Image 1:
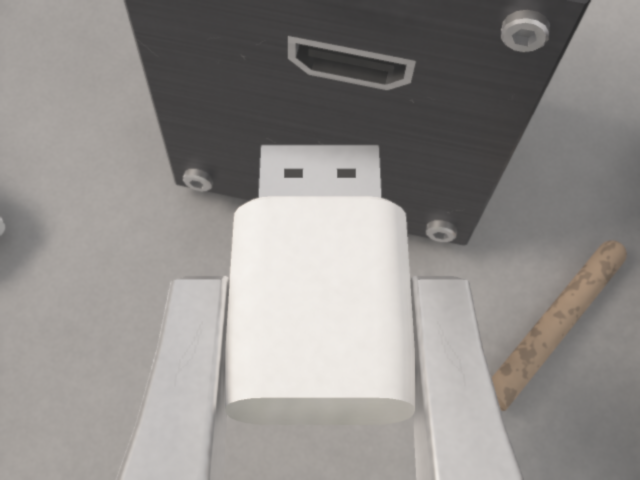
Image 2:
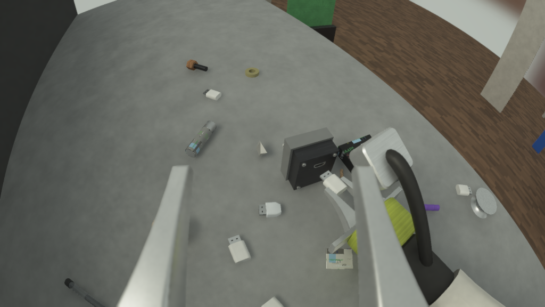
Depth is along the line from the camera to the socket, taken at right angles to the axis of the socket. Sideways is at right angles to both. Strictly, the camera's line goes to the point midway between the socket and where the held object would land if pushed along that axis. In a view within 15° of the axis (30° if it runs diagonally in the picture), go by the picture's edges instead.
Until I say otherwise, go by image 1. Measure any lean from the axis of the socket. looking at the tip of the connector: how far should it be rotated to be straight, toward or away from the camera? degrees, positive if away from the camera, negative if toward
-5.2°
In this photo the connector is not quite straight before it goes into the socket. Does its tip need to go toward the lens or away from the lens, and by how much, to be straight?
Toward the lens, 5.2°
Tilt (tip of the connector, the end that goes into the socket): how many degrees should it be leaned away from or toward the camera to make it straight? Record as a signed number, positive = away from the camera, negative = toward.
-5.2°
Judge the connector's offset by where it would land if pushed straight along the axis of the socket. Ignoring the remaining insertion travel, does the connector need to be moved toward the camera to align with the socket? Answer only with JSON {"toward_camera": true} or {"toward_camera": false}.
{"toward_camera": true}
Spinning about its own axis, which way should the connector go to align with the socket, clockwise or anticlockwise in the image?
It should go clockwise.
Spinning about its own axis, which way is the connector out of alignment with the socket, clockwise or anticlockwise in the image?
It's out anticlockwise.
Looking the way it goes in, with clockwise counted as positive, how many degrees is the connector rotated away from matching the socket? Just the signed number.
-2.5
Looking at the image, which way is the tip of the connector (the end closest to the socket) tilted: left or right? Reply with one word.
left
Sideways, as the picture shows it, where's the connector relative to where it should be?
Too far left
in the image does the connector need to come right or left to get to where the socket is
right
